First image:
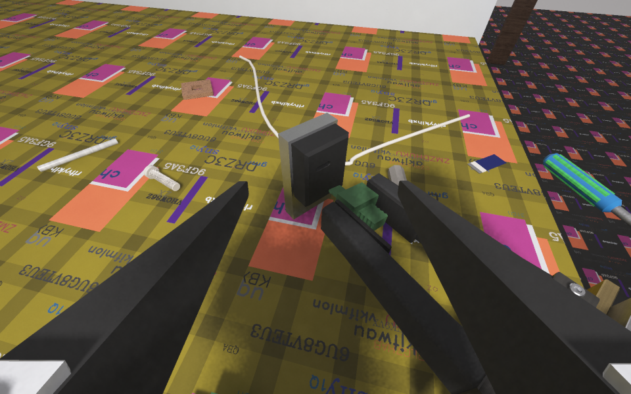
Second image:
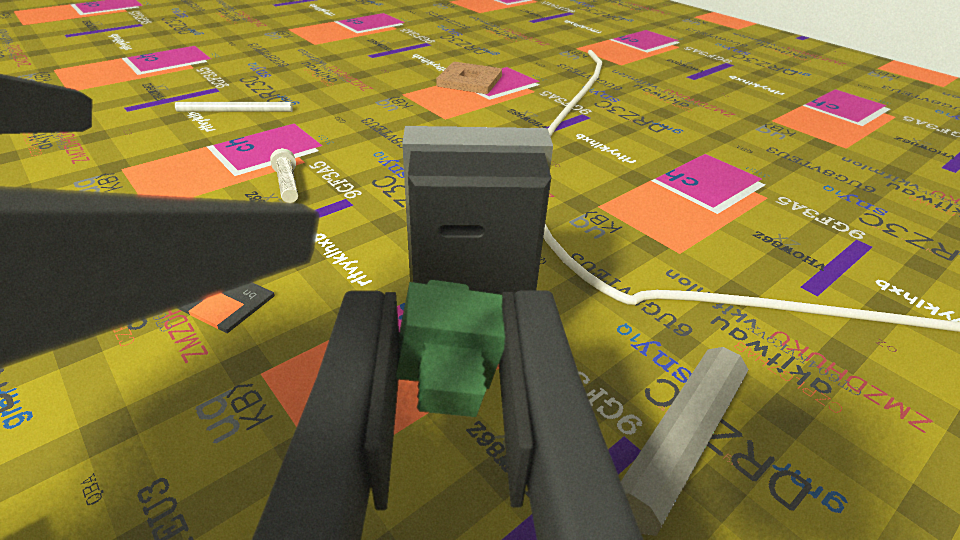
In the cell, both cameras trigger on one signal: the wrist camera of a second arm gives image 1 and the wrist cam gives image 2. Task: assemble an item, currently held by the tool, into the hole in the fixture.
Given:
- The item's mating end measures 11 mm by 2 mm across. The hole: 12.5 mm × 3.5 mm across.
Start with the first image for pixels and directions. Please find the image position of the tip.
[334, 188]

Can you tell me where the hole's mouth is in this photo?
[323, 166]

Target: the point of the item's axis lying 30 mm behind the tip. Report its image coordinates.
[368, 215]

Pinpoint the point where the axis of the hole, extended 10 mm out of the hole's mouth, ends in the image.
[332, 174]

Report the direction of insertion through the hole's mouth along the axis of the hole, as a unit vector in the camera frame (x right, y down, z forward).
[-0.63, -0.58, 0.51]

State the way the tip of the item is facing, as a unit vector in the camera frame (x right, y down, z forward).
[-0.65, -0.56, 0.52]

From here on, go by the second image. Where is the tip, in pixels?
[448, 284]

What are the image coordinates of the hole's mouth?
[461, 231]

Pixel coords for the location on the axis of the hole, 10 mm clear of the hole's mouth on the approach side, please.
[461, 253]

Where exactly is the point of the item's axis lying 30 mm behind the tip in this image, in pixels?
[450, 371]

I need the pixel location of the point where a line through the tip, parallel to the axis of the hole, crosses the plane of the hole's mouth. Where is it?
[448, 248]

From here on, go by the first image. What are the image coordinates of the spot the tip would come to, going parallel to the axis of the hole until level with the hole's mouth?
[318, 175]

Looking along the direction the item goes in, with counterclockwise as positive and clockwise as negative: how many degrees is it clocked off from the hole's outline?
-11°

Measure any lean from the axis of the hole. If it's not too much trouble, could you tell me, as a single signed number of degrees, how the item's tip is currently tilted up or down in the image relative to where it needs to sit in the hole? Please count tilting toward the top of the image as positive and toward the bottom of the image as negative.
-2°

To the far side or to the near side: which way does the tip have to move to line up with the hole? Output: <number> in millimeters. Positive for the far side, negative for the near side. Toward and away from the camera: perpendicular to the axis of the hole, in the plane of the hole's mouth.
-2.8

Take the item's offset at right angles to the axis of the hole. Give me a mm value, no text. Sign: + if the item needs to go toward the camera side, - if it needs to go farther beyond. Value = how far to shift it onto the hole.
2.8

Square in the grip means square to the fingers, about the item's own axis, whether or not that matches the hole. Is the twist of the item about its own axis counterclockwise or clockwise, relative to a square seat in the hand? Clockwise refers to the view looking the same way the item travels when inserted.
Clockwise

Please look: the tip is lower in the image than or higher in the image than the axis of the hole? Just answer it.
Lower

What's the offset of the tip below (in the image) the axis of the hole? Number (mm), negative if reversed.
6.4
